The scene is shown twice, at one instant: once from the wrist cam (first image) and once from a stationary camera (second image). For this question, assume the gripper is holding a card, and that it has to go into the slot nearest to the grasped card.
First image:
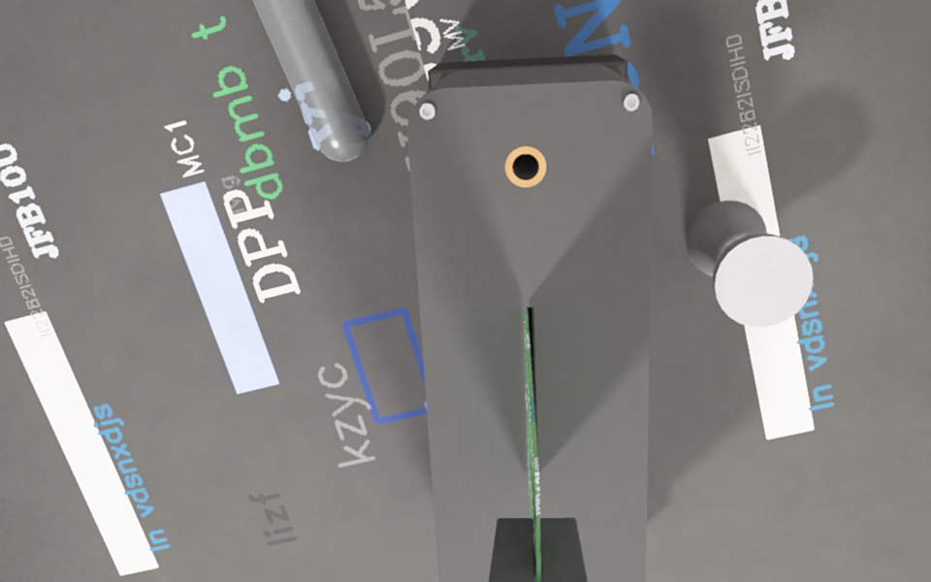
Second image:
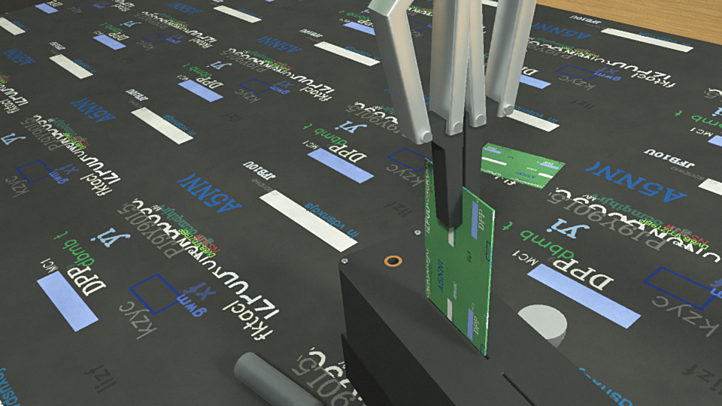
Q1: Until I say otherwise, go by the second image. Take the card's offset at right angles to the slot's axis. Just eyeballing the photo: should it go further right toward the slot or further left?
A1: It should go further right.
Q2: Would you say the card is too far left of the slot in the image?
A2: Yes
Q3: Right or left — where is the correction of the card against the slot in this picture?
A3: Right
